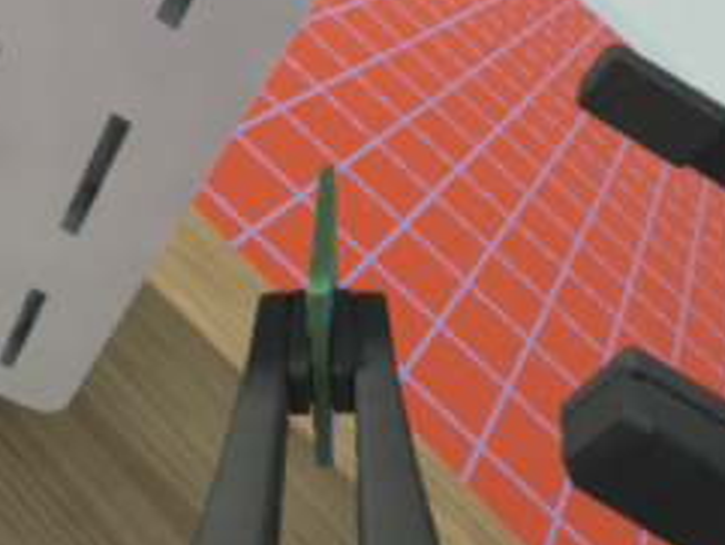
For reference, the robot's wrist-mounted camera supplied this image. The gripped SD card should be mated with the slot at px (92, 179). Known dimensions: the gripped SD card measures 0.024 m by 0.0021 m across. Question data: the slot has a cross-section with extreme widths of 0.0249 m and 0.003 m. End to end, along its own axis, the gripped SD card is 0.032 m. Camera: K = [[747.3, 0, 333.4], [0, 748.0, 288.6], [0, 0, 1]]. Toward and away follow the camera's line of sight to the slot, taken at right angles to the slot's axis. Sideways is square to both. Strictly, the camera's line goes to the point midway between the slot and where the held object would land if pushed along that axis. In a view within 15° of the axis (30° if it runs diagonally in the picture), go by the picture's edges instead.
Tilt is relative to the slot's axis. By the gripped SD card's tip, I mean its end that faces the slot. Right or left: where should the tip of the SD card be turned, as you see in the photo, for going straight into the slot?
right
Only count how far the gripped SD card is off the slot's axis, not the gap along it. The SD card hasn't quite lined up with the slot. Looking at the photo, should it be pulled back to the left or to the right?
It should be pulled back to the left.
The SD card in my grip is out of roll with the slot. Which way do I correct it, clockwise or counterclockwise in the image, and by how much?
Clockwise, by 34°.
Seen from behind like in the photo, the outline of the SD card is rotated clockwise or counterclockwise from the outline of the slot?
counterclockwise
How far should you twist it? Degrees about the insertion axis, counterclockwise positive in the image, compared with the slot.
-34
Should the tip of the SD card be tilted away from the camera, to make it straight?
No
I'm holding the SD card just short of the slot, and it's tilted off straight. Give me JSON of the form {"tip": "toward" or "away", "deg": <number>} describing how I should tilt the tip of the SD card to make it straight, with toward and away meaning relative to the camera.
{"tip": "toward", "deg": 12}
